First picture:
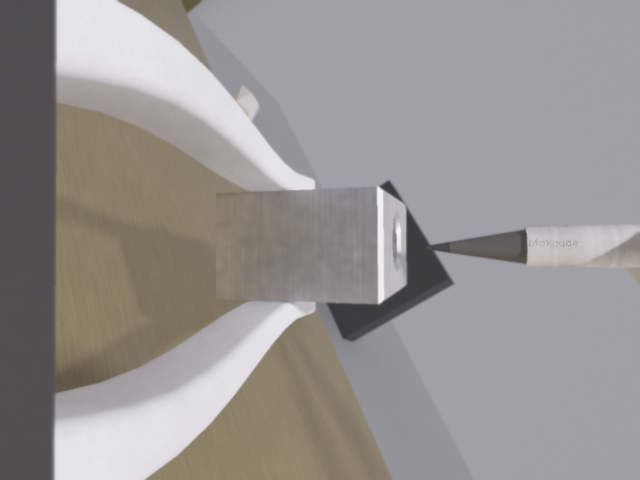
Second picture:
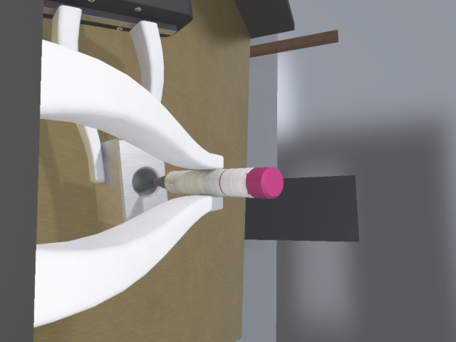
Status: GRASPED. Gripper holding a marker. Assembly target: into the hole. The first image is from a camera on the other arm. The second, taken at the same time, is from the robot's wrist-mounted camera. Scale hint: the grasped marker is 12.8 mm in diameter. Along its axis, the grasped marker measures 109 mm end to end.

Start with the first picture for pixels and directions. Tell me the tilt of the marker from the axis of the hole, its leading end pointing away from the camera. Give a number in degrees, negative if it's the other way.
0
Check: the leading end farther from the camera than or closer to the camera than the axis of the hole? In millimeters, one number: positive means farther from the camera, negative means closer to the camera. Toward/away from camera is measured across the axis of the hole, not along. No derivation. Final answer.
-0.2
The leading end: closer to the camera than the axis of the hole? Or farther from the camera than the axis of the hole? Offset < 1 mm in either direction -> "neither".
neither
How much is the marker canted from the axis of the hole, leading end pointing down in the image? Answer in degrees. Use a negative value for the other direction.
0
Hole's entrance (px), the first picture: (396, 241)
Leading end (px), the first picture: (426, 247)
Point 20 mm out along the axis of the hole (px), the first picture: (458, 241)
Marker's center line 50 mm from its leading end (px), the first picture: (595, 246)
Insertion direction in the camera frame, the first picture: [-0.95, 0.01, 0.30]
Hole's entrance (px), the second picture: (146, 181)
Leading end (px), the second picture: (150, 181)
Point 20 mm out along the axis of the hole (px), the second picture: (160, 181)
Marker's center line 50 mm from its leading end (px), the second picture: (192, 182)
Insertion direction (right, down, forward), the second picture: [-0.61, 0.03, 0.79]
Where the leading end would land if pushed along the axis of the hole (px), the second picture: (143, 181)
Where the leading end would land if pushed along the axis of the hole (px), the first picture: (396, 247)
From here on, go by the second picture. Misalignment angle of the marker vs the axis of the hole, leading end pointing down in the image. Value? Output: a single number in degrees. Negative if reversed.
0
